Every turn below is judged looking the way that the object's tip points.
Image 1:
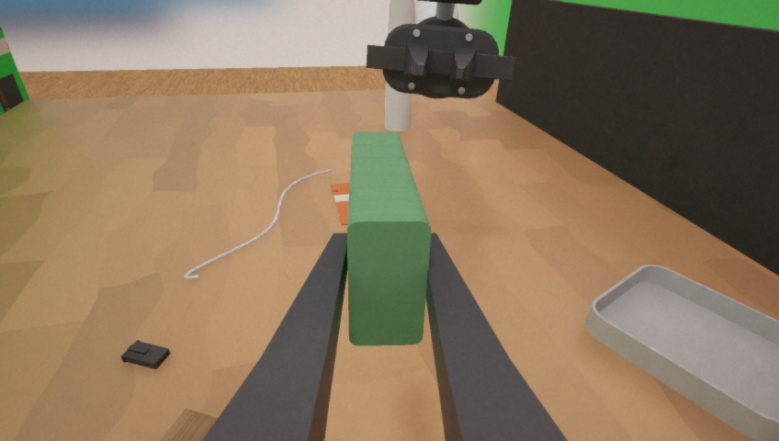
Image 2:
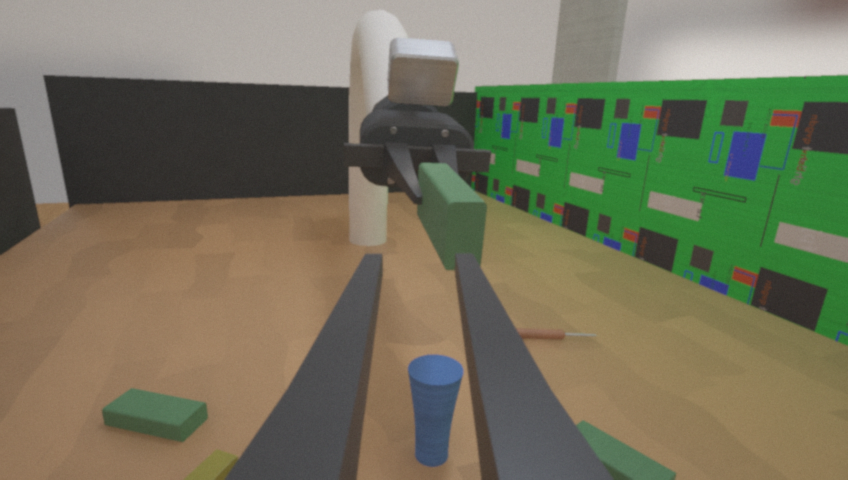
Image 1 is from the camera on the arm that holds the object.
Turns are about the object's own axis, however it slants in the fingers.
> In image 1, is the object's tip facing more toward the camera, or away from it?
away

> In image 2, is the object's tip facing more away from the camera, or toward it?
toward
